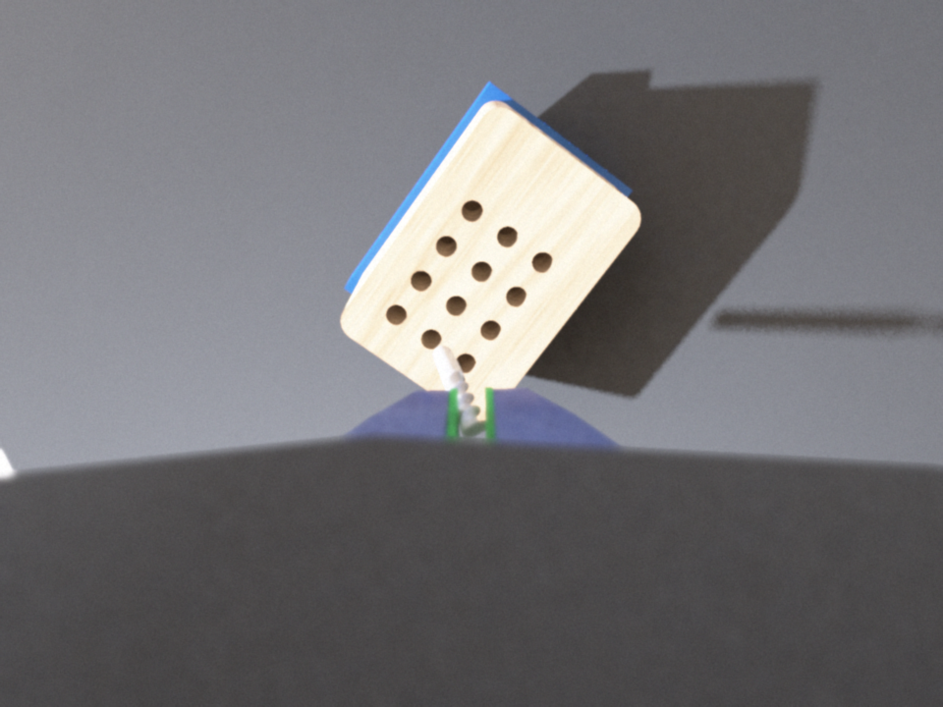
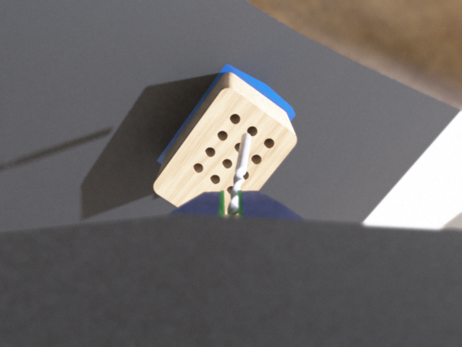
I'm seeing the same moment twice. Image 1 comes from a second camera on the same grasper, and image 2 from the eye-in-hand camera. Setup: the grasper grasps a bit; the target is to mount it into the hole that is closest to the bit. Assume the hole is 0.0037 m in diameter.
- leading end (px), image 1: (443, 354)
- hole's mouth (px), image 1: (431, 339)
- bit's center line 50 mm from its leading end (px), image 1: (472, 421)
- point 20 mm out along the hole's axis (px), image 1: (425, 373)
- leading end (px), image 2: (246, 137)
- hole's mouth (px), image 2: (252, 131)
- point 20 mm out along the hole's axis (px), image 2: (254, 149)
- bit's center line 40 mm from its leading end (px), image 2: (235, 200)
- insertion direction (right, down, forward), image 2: [0.00, -0.36, 0.93]
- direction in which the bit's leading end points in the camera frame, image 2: [0.10, -0.47, 0.88]
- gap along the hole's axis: 8.0 mm
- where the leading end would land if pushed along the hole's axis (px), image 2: (245, 130)
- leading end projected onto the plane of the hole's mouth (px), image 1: (444, 341)
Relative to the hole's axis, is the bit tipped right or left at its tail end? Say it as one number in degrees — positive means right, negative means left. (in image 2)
-6
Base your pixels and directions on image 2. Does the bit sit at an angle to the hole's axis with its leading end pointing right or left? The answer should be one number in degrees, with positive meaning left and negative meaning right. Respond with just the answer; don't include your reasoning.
-6
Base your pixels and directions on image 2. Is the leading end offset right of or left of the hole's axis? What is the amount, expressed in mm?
left, 2.2 mm
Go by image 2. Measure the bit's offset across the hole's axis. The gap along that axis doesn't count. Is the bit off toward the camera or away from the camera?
toward the camera
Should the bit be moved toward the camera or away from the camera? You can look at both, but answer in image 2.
away from the camera
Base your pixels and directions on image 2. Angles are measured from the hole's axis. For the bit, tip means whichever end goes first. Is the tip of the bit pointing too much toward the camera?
Yes
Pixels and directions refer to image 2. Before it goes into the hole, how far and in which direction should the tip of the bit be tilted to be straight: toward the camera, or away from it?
6° away from the camera
